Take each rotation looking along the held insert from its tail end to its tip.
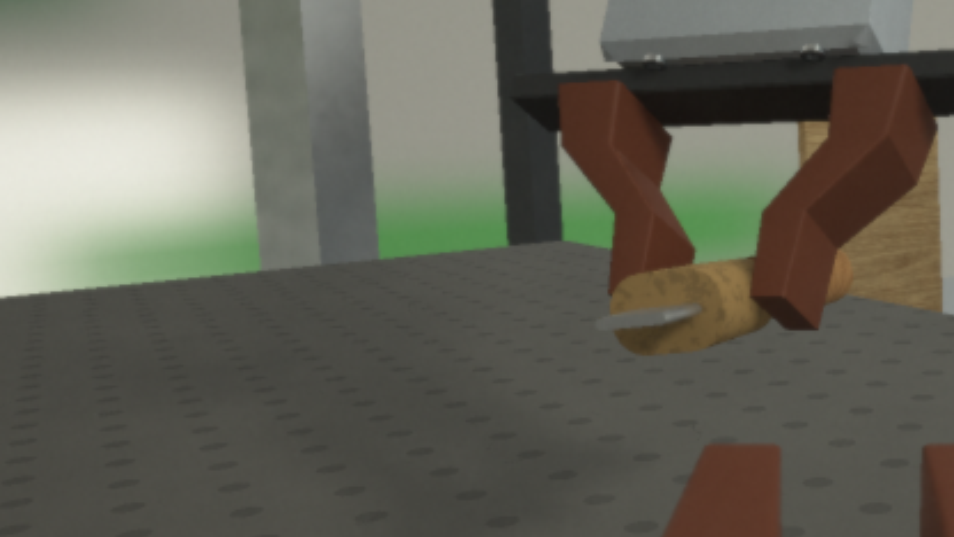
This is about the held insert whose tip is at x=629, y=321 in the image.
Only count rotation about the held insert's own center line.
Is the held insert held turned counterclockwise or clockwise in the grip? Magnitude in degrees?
7 degrees clockwise

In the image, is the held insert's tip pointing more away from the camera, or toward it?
Toward
